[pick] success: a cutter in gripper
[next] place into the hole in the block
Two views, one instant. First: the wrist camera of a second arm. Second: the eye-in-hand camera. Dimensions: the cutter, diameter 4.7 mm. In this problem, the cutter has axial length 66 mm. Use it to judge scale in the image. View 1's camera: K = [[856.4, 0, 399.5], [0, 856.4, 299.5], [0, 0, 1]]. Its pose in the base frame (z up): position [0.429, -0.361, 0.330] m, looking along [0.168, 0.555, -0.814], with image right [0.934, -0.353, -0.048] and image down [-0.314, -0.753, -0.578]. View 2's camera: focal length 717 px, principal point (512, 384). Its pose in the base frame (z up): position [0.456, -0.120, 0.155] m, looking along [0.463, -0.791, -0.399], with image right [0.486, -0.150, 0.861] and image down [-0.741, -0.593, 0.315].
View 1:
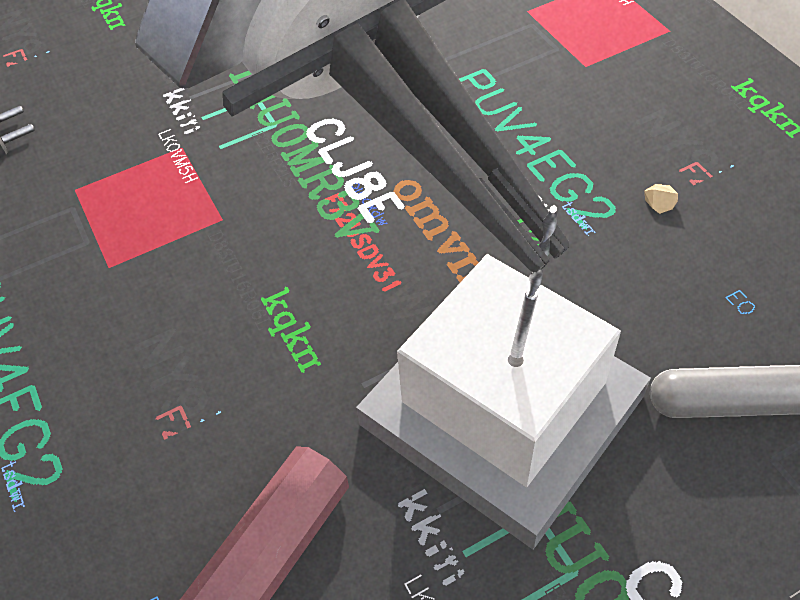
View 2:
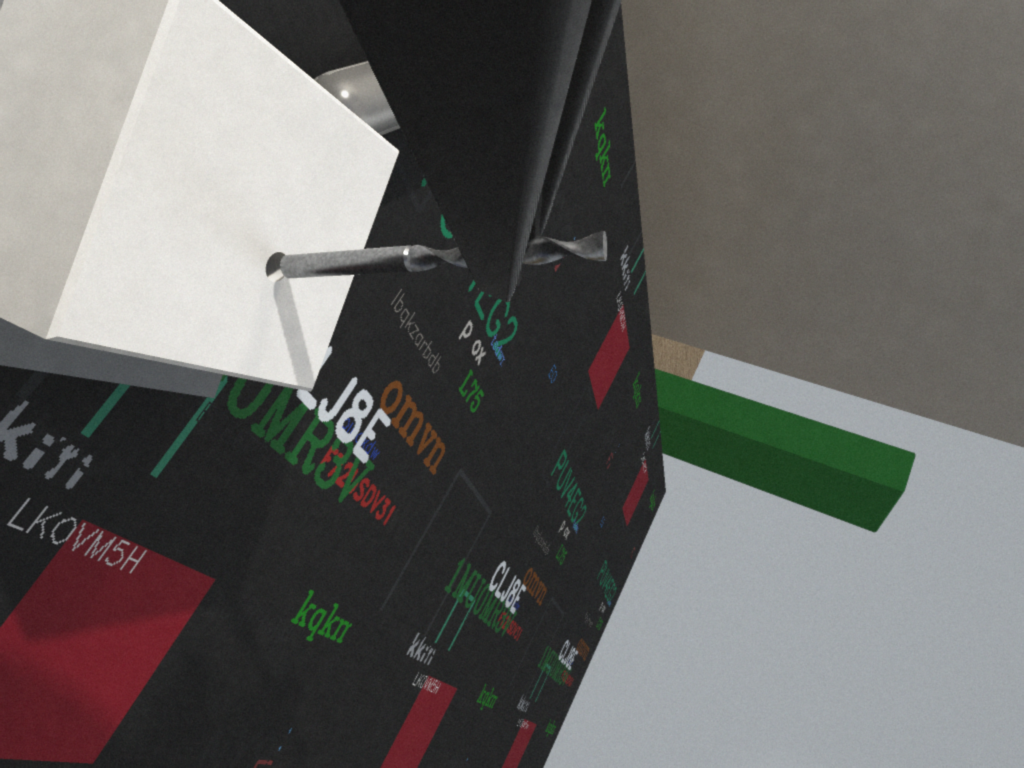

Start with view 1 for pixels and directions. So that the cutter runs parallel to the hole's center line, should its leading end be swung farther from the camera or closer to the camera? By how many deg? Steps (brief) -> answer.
If it were straight, the cutter would be seen about 32° from end-on
It's seen about 49° from end-on
Its tail end leans 49 - 32 = 17° farther from the camera, so its leading end points closer to the camera
Answer: farther, 17 degrees
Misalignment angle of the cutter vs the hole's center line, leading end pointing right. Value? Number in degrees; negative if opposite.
-6
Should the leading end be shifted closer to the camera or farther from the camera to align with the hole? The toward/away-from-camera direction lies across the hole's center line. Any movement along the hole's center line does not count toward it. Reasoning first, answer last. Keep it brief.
View 1: leading end at (516, 354), hole at (515, 360)
View 2: leading end at (286, 266), hole at (277, 266)
Let g be the gap along the axis, d the offset away from view 1's camera, and s the offset to the right in view 1
s ≈ 0.0 mm
In view 1 it looks 2.0 mm out along the axis: 0.52 g + 0.85 d = 2.0
In view 2 it looks 1.7 mm out along the axis: 0.73 g - 0.3 d + 0.62 s = 1.7
Solving: g = 2.6 mm, d = 0.7 mm
Answer: closer
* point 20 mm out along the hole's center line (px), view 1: (519, 331)
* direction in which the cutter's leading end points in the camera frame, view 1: [-0.10, 0.77, 0.63]
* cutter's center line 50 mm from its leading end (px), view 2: (513, 251)
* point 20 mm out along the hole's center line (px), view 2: (354, 293)
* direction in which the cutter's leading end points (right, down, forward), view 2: [-0.90, -0.02, 0.43]
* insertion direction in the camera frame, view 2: [-0.86, -0.31, 0.40]
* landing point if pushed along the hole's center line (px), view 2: (277, 263)
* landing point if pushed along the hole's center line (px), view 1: (515, 358)
